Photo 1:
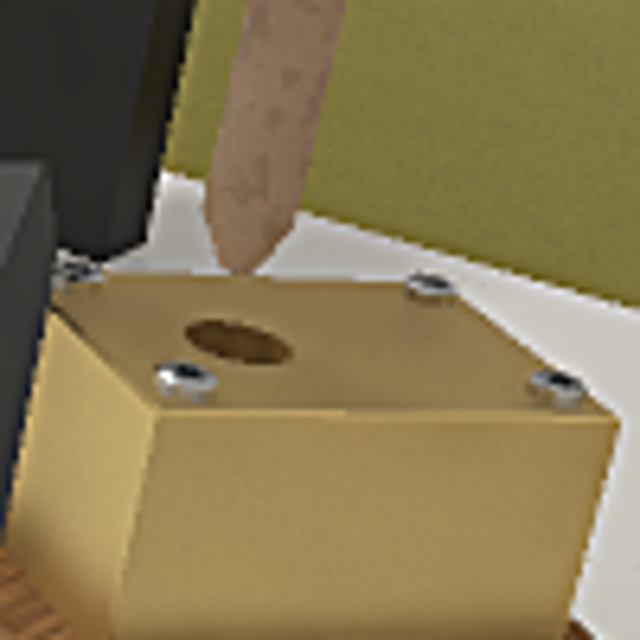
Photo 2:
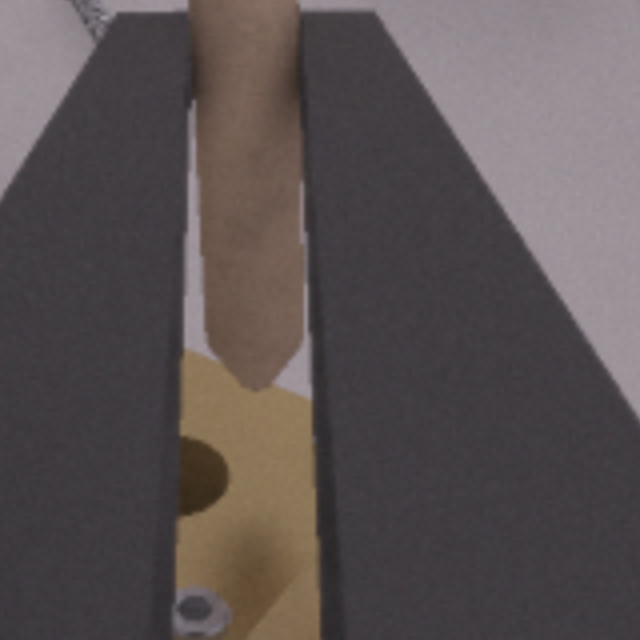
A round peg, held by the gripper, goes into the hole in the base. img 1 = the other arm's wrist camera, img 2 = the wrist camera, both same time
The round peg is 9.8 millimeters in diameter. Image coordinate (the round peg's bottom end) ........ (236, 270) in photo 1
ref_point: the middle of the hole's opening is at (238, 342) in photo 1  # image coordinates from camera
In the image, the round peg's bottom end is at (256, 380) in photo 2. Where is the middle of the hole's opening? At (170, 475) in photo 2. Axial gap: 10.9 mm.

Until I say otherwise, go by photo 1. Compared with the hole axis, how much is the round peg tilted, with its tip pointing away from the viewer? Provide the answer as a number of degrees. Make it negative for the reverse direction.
-2

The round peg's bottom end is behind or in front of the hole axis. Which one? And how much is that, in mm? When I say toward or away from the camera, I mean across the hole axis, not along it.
In front, 9.0 mm

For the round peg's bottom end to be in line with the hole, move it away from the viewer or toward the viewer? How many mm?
Away, 9.0 mm
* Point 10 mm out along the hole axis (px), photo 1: (257, 256)
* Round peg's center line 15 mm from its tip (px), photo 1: (266, 134)
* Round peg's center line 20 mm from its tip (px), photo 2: (250, 221)
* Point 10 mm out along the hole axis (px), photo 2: (168, 402)
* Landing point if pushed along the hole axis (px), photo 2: (256, 459)
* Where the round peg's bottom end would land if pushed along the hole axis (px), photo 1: (214, 366)

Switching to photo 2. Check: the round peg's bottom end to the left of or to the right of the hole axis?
Right

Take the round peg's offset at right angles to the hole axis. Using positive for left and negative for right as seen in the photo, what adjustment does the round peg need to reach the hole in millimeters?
+8.9 mm
